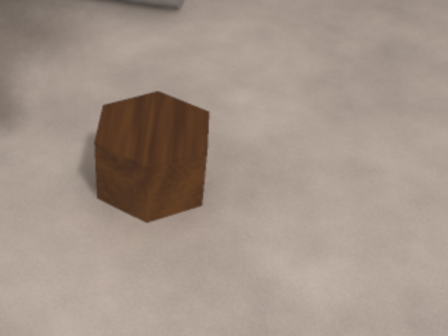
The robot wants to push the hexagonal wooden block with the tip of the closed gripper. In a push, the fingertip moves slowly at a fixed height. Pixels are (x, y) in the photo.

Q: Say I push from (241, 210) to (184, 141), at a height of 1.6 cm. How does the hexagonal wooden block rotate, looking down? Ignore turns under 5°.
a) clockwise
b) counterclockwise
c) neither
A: b
